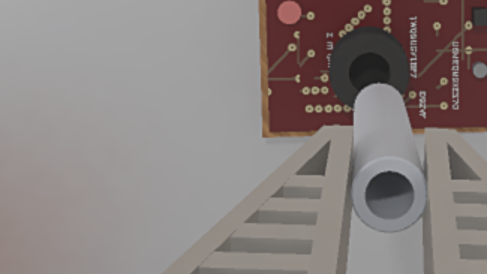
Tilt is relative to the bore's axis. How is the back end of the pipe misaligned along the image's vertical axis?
Tilted up
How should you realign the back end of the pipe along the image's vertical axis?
Tilt it down
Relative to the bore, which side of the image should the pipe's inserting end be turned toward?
Left
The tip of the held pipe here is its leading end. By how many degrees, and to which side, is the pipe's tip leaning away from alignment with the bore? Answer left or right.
2 degrees, right
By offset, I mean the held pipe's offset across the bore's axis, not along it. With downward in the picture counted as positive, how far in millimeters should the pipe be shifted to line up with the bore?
+2 mm
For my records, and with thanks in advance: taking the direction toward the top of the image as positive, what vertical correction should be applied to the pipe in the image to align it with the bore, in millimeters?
-2 mm
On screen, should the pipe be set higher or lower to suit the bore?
lower
